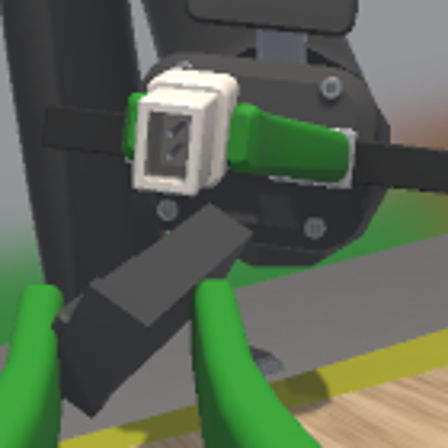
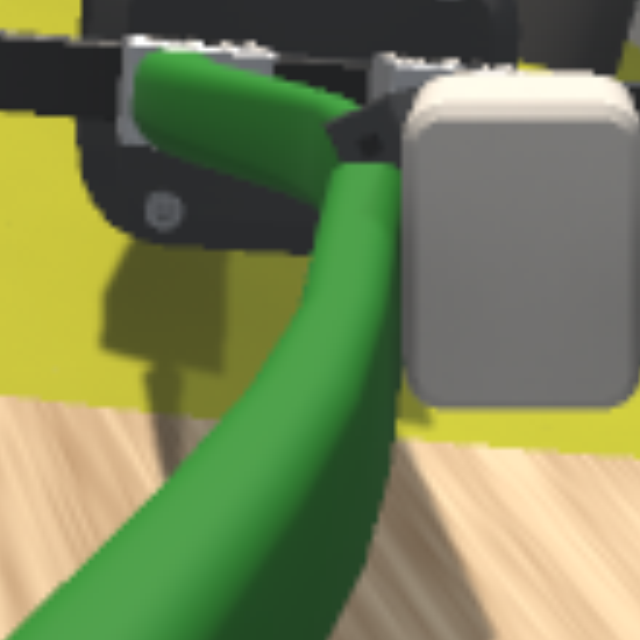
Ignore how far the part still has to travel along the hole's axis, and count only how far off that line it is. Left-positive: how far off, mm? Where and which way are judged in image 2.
11 mm
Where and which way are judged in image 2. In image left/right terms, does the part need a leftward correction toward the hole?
No
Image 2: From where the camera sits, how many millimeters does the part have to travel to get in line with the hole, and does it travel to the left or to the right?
11 mm, to the right
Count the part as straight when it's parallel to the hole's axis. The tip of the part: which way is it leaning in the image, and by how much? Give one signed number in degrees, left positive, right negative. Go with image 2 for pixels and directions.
11°
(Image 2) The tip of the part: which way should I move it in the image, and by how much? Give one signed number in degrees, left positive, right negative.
-11°
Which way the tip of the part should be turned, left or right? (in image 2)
It should be turned to the right.
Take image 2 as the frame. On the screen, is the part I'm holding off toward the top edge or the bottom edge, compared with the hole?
bottom
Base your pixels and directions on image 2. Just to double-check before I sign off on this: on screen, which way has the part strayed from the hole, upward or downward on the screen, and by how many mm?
Downward, 5 mm
